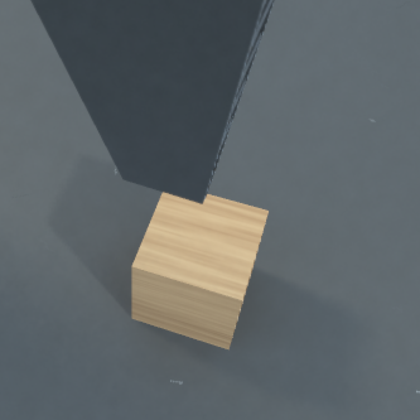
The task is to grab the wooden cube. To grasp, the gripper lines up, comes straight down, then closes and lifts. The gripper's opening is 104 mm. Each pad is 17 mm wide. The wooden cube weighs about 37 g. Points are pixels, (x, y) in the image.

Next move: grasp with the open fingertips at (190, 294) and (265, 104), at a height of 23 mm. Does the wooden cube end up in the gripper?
No
